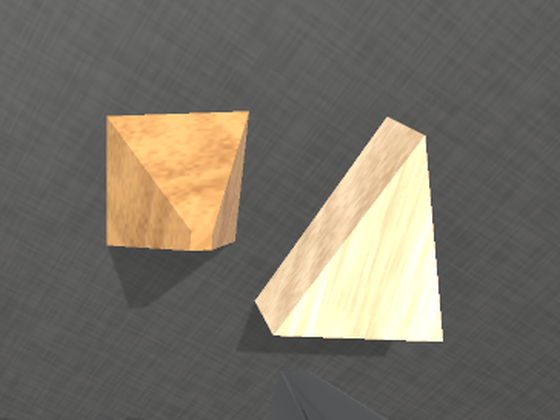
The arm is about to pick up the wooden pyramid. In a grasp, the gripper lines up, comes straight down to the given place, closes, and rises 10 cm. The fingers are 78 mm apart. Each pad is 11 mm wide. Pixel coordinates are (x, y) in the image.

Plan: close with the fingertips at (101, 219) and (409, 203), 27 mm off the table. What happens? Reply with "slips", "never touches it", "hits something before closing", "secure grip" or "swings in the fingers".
secure grip
